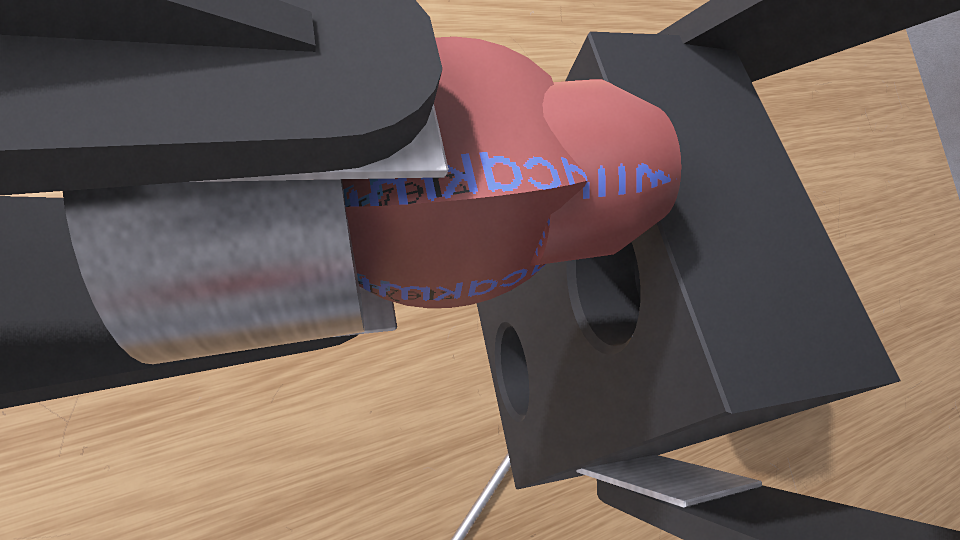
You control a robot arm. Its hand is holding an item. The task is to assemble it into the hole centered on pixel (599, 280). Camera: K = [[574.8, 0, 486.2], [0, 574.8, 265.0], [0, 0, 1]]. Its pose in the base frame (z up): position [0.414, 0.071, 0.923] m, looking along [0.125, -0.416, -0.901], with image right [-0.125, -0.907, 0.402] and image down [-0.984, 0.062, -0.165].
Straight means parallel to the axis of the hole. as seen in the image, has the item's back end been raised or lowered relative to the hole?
it's been lowered.

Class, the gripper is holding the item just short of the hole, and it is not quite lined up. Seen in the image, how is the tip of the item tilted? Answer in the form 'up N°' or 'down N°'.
up 3°

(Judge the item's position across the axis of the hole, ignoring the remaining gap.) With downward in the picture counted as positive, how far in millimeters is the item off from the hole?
-12.6 mm

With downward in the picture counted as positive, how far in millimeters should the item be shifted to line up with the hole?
+12.6 mm

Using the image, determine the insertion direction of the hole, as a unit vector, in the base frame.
[0.00, -0.99, 0.13]

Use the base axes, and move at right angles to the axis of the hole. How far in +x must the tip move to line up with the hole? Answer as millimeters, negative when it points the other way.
-9.5

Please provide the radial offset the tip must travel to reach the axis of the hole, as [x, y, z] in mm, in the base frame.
[-9.5, -2.3, -17.7]

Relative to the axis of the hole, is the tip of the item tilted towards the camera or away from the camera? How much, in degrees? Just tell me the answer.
5 degrees towards

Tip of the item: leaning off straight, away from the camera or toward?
Toward

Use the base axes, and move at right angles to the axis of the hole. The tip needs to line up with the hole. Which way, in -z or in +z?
-z

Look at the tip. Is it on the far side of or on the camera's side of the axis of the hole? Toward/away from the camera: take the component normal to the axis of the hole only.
camera's side

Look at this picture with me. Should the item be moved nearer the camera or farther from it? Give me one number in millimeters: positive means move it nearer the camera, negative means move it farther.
-15.9 mm
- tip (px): (650, 164)
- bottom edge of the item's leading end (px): (656, 220)
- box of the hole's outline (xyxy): [569, 213, 635, 346]
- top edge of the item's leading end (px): (644, 107)
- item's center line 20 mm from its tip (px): (453, 184)
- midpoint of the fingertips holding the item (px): (402, 190)
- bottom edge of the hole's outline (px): (603, 346)
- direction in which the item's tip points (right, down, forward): [0.97, -0.13, 0.20]
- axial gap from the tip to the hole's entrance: 2.0 mm
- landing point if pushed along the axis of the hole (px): (667, 163)
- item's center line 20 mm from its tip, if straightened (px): (456, 170)
